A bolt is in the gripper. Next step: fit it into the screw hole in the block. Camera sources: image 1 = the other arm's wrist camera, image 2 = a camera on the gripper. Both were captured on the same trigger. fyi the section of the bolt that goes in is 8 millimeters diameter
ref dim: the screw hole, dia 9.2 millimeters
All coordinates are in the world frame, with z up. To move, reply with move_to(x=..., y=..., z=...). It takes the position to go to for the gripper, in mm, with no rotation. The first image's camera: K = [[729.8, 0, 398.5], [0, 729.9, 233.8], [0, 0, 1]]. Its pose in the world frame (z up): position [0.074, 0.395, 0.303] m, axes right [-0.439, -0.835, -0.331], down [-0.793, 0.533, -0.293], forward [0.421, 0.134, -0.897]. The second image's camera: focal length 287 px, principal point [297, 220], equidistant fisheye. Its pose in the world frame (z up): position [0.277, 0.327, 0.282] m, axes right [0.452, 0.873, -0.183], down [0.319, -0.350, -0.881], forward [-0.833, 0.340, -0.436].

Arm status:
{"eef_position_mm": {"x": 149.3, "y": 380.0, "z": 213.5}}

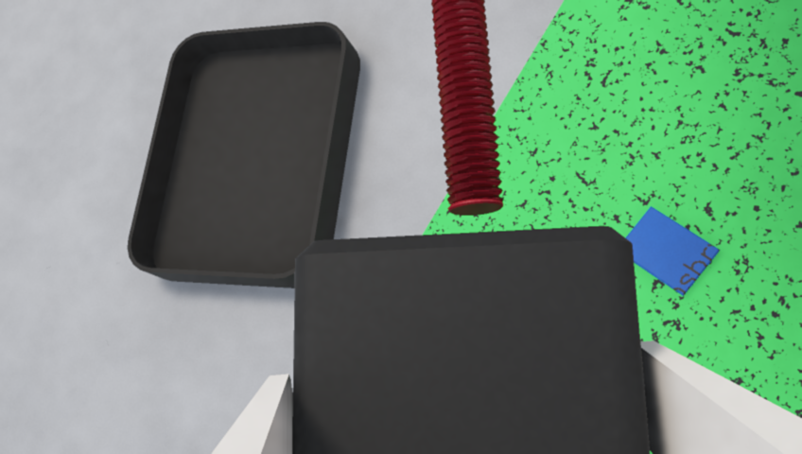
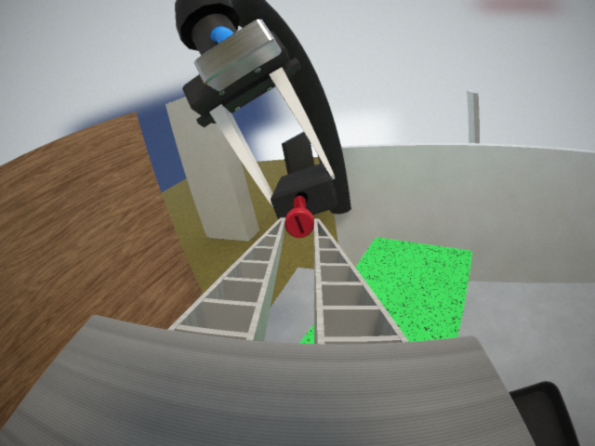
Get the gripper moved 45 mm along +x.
move_to(x=194.3, y=380.0, z=213.5)
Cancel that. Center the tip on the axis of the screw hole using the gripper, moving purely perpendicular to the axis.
move_to(x=150.0, y=381.4, z=214.3)
